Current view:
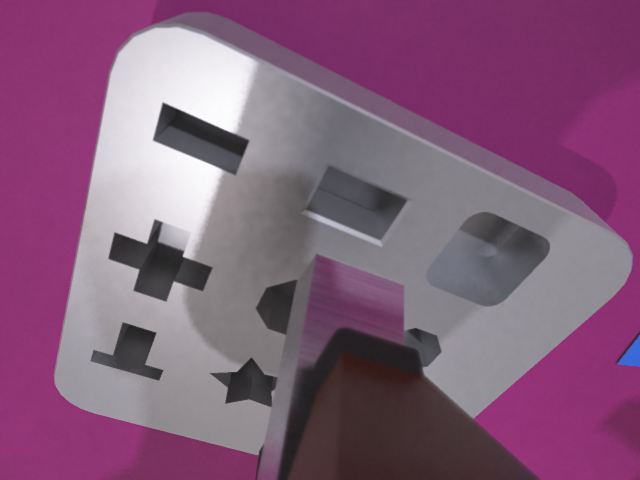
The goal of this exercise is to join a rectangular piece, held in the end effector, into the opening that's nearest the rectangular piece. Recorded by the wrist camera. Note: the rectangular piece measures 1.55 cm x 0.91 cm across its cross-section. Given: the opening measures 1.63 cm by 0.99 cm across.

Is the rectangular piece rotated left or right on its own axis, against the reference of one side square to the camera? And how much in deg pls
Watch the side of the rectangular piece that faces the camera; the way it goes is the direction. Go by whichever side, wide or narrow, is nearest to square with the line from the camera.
22 degrees right
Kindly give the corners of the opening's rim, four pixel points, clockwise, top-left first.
[328, 167], [408, 202], [381, 242], [305, 211]
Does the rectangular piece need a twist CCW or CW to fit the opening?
It needs a 2° twist CW.
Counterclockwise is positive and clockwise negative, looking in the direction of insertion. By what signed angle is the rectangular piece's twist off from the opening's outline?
+2°
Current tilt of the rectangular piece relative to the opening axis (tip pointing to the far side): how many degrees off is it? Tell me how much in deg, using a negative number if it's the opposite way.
-15
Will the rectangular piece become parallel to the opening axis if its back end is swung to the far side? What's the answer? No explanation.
No
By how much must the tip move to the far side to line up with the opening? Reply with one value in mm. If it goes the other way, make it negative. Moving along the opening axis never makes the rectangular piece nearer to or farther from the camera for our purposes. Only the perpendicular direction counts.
-6
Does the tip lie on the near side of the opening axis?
No
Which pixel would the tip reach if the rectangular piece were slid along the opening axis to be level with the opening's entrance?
[346, 235]
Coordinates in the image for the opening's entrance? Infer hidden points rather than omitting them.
[356, 207]
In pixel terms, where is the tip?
[349, 278]
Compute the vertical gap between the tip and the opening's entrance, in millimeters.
13
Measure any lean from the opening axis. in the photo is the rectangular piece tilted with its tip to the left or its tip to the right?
right
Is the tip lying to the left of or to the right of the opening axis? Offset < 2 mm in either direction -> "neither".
Left
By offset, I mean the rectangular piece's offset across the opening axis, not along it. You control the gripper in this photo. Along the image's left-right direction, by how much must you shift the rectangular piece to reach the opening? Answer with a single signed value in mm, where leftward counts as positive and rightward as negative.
-3 mm
